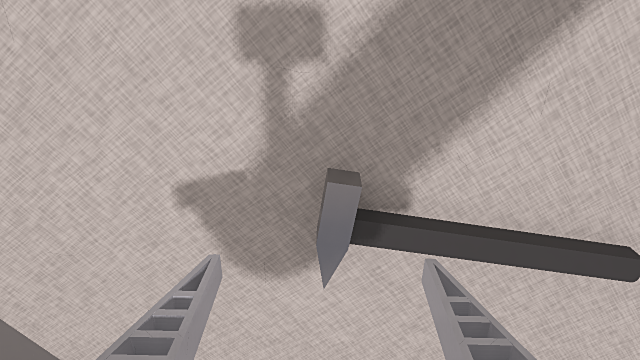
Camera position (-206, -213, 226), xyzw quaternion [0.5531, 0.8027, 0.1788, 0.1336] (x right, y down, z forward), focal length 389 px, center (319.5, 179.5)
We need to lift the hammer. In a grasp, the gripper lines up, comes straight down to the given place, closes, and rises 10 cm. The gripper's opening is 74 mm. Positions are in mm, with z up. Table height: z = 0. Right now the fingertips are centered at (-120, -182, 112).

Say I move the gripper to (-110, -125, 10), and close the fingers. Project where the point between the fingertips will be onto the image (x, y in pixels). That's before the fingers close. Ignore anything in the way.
(402, 203)

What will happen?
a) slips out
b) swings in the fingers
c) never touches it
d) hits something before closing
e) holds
d
